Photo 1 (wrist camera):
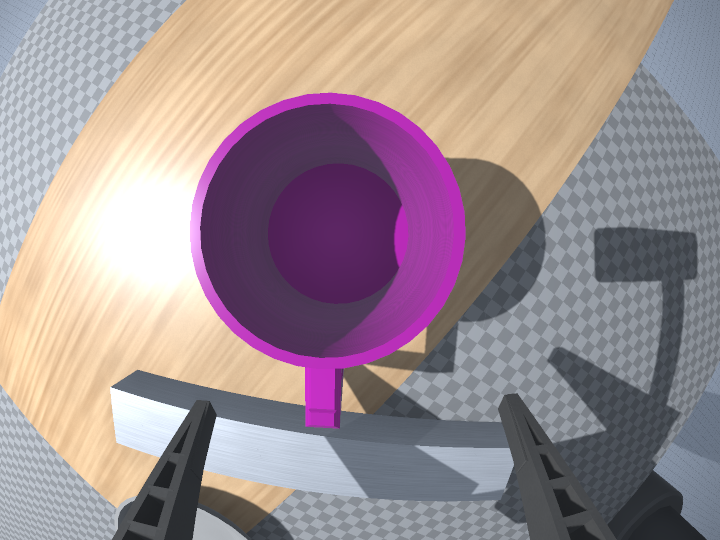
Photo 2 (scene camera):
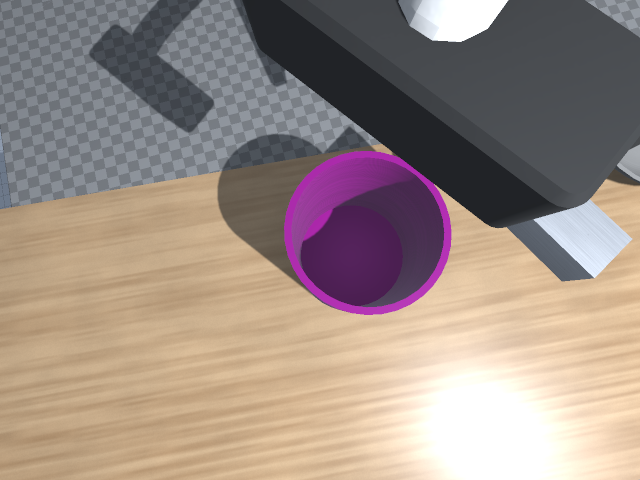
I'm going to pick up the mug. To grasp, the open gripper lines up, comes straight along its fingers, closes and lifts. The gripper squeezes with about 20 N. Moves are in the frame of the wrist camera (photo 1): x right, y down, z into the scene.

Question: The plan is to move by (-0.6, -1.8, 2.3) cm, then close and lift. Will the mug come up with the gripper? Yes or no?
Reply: Yes
